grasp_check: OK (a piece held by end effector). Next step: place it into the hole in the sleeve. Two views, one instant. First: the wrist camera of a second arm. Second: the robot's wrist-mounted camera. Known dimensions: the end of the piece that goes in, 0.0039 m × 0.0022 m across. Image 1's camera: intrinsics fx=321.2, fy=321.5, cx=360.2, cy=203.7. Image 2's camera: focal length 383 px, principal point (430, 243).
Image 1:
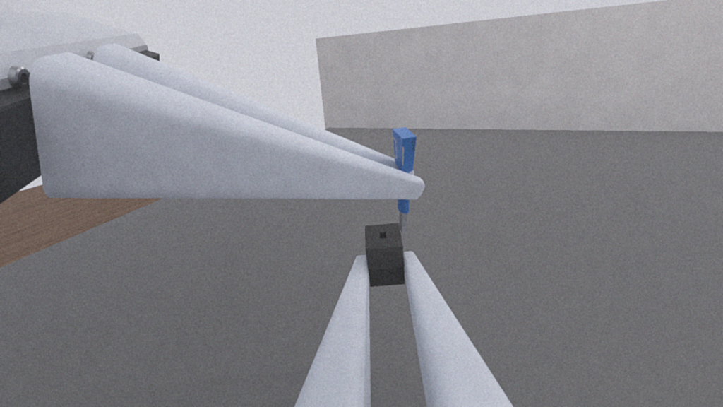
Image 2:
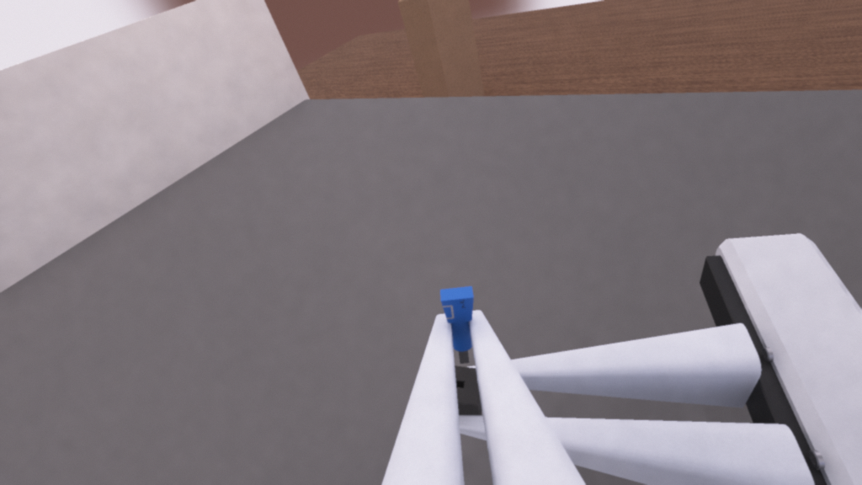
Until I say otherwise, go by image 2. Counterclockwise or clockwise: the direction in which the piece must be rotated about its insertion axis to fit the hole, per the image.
clockwise

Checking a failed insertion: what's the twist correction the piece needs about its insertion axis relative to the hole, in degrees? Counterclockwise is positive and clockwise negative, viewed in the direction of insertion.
-13°

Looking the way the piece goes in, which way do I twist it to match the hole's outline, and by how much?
Clockwise, 13°

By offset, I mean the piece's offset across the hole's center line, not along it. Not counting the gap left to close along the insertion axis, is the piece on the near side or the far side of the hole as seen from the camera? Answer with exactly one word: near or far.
far

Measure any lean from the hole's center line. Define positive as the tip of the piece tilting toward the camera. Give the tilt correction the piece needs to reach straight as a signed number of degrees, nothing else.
-3

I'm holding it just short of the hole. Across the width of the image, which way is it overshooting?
To the right.
